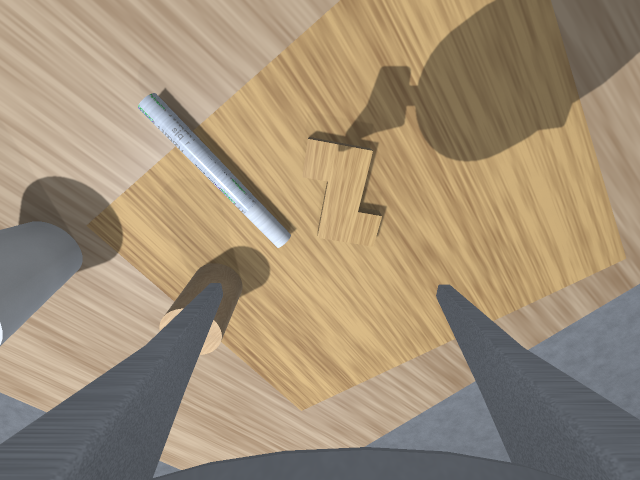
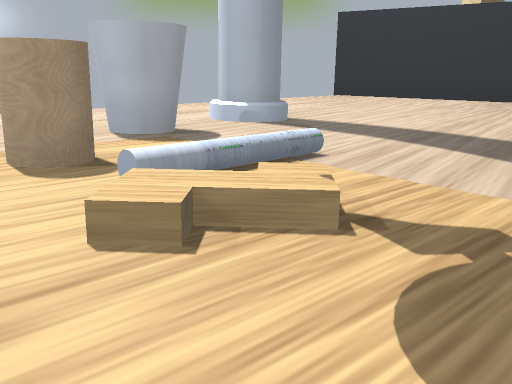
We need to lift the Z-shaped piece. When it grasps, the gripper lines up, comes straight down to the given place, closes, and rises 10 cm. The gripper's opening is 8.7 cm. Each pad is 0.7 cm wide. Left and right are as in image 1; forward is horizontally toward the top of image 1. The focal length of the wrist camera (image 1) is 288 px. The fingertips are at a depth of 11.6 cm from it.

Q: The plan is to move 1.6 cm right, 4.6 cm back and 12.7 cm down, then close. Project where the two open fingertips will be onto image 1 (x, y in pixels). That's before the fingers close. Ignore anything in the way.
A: [292, 246] and [392, 247]

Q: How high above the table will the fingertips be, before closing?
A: 0.7 cm

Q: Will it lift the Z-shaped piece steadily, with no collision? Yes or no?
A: No

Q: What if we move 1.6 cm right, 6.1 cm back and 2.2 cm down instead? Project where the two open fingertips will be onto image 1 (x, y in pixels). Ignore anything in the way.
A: [279, 355] and [433, 356]

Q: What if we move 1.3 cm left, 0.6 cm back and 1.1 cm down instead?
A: [202, 285] and [396, 286]

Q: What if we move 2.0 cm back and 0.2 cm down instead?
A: [230, 323] and [427, 324]

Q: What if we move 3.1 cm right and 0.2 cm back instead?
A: [298, 294] and [511, 295]

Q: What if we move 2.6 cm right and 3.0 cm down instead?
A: [293, 253] and [467, 254]

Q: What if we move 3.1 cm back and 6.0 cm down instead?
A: [258, 274] and [394, 274]

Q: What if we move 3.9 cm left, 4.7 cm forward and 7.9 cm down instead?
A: [185, 143] and [335, 143]

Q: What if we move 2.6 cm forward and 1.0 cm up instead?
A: [201, 242] and [461, 243]
